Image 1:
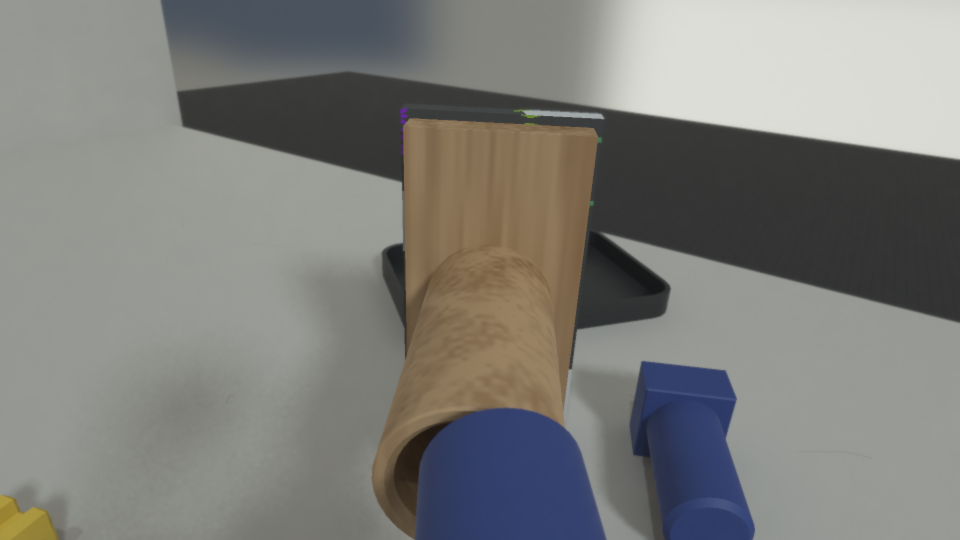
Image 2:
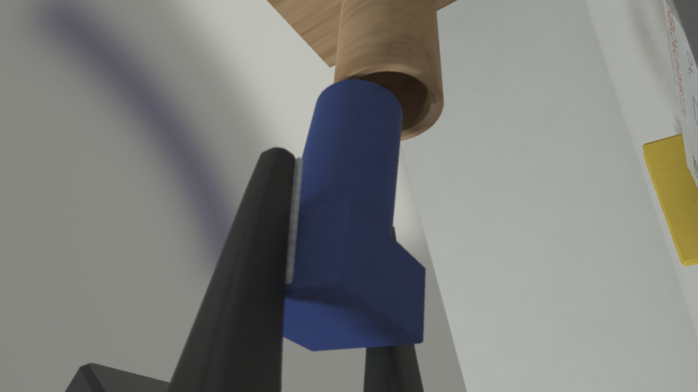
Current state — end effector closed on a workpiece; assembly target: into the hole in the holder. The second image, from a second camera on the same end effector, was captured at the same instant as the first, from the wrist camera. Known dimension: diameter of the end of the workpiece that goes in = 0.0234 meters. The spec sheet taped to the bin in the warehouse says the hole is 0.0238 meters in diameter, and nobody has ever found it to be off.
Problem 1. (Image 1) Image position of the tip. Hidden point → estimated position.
x=500, y=466
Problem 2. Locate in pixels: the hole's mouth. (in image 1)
x=469, y=488
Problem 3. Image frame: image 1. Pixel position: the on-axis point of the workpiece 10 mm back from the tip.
x=506, y=521
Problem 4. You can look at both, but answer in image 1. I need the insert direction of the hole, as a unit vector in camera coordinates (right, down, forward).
[0.06, -0.43, 0.90]
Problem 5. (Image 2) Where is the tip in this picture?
x=359, y=110
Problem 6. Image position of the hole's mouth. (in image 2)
x=387, y=108
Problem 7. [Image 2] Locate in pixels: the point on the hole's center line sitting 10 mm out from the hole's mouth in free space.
x=386, y=136
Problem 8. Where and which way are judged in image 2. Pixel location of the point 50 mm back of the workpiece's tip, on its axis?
x=330, y=280
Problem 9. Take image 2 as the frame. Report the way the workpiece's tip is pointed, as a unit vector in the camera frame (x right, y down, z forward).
[0.13, -0.80, 0.58]
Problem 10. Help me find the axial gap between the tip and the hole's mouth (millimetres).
1.2 mm
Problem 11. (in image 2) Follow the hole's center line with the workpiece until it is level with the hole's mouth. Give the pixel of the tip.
x=359, y=106
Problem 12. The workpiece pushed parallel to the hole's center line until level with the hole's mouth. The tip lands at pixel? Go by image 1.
x=501, y=460
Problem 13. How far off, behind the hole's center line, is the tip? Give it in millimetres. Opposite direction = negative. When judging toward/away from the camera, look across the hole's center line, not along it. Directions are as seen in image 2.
-0.2
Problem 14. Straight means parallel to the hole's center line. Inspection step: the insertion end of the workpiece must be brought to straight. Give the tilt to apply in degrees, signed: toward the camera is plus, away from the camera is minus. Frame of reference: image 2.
4°
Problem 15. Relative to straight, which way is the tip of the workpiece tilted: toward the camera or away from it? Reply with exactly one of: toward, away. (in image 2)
away
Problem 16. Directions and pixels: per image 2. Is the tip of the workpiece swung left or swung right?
It's swung right.
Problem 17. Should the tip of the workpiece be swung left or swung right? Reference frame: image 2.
It should be swung left.
